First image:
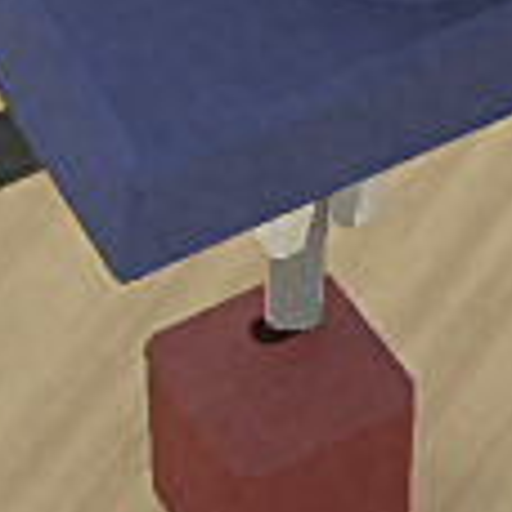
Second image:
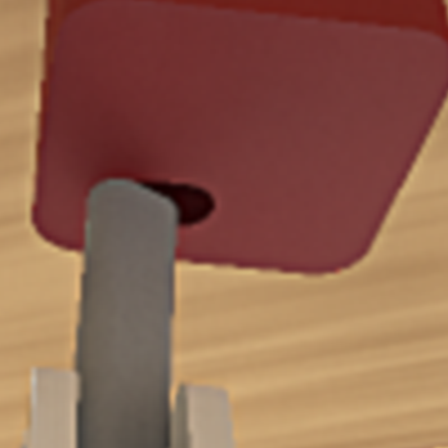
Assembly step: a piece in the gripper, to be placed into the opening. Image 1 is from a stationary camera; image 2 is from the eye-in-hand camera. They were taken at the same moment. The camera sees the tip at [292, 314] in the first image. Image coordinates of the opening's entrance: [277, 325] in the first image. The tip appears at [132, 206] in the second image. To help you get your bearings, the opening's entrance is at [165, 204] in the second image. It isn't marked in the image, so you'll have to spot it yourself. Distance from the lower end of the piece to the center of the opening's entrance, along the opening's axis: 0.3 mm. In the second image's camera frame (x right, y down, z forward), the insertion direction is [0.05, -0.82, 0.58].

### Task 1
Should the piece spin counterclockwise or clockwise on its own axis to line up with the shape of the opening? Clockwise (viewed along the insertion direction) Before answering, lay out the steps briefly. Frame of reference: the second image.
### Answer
Across its tip, its midline runs from [94, 187] to [170, 224]
Matched to the opening, that would run from [86, 200] to [178, 212]
So it's rolled about 26° clockwise
=> counterclockwise

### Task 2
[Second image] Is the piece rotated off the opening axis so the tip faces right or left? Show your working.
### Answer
Tip at [132, 206]
20 mm back along its center line: [122, 372]
If it were straight, that would be at [130, 374]
The difference has a component of 7.8 px left
At about 10.94 px/mm, that's 7.8 / 10.94 = 0.7 mm
Its back end leans asin(0.7 / 20) = 2° that way, so its tip points right
=> right

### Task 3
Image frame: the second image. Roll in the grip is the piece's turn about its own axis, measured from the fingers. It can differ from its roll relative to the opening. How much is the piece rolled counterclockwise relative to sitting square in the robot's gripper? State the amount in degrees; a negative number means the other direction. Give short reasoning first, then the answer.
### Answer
Across its tip, its midline runs from [94, 187] to [170, 224]
Square in the fingers, that would run from [86, 200] to [178, 212]
So it's rolled about 26° clockwise
=> -26

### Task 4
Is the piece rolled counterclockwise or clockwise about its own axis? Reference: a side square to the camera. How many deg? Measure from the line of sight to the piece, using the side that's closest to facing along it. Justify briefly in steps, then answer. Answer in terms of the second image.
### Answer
Across its tip, its midline runs from [94, 187] to [170, 224]
Square to the camera, that would run from [86, 204] to [179, 209]
So it's rolled about 33° clockwise
=> 33 degrees clockwise
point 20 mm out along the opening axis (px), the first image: [276, 245]
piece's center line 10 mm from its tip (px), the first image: [295, 274]
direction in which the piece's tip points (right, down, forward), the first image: [-0.03, 0.54, 0.84]
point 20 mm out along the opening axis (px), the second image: [167, 371]
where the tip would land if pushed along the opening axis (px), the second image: [132, 204]
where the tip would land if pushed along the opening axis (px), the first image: [292, 315]
